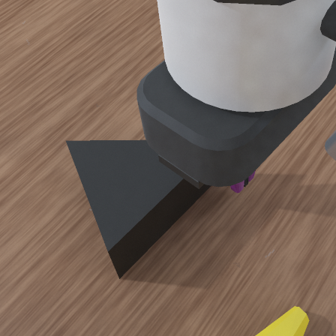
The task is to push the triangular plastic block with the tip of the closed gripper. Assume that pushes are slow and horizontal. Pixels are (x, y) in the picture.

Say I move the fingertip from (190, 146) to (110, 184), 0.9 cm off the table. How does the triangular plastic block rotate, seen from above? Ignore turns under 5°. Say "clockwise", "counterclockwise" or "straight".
counterclockwise

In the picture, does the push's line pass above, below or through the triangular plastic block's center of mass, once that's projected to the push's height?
Above it

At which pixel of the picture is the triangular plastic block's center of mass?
(138, 190)

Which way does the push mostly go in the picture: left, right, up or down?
left
